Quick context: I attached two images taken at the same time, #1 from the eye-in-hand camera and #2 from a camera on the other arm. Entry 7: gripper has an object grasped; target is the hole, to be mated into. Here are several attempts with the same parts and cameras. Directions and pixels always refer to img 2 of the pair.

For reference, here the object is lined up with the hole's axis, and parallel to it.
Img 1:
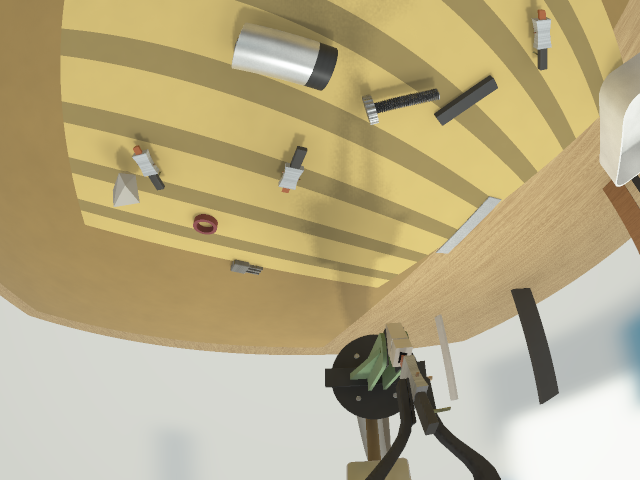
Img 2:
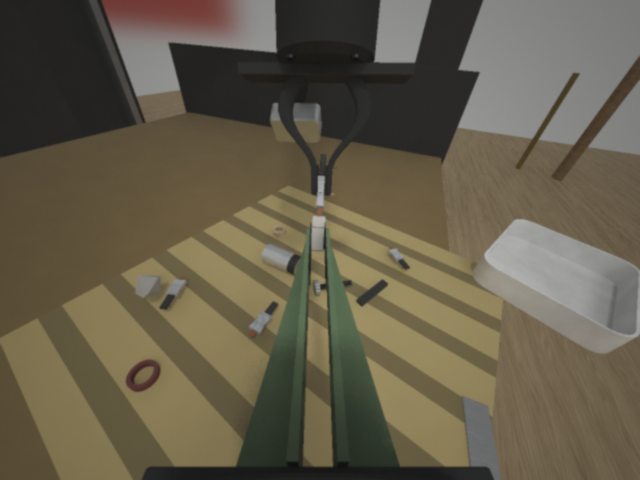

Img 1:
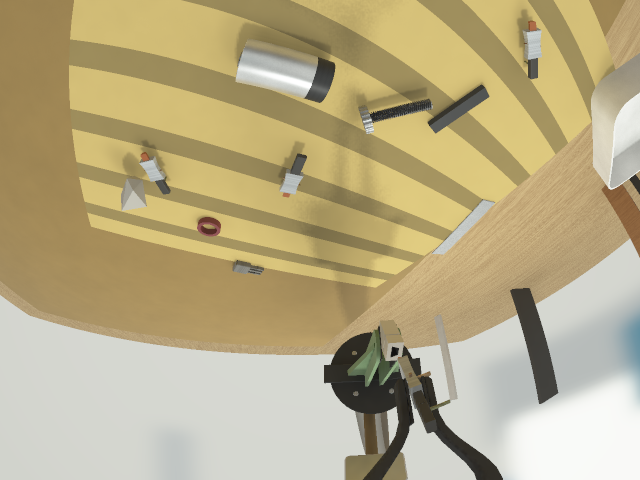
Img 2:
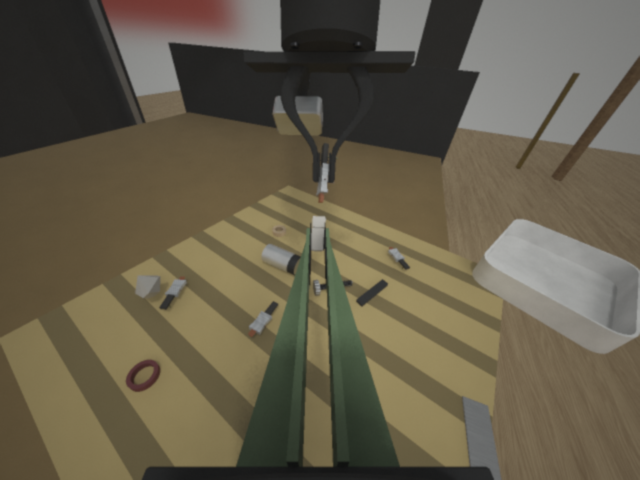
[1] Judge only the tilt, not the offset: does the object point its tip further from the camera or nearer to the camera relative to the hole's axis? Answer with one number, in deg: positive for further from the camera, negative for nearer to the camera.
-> -2.9
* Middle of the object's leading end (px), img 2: [320, 202]
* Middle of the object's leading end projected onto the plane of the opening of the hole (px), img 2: [319, 218]
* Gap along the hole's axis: 12 mm

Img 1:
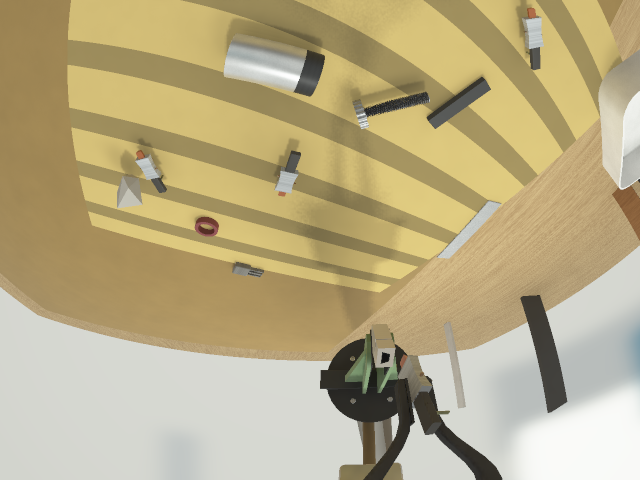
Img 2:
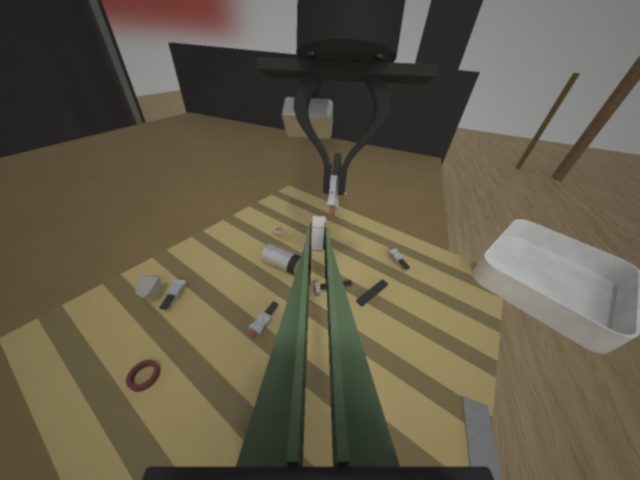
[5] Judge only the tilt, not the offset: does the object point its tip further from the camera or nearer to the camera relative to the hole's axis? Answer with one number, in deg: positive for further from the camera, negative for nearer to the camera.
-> 1.4
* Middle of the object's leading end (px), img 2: [332, 215]
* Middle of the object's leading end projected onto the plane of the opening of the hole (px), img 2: [331, 218]
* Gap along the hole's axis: 2 mm

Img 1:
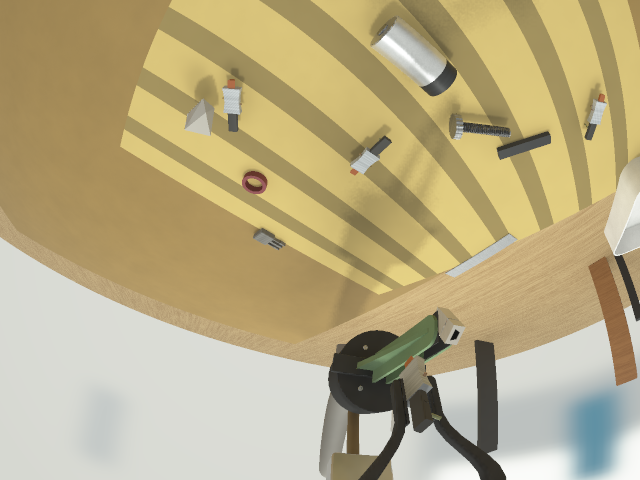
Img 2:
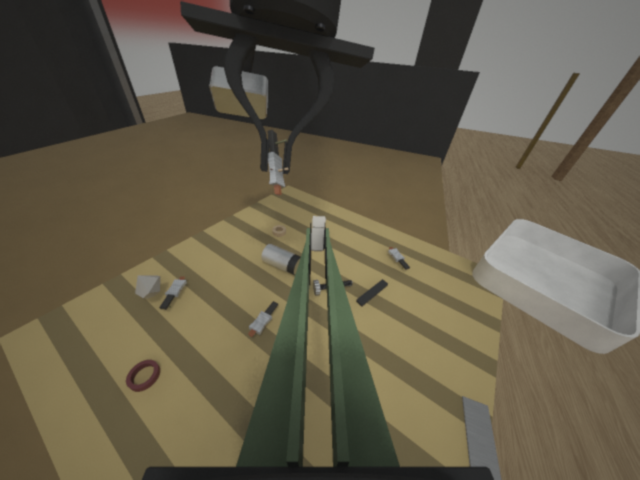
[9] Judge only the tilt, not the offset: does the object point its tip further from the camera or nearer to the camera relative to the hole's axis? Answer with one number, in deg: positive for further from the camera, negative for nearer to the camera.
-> -1.8
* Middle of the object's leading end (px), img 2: [278, 194]
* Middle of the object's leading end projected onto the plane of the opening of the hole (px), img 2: [277, 212]
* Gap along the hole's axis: 13 mm
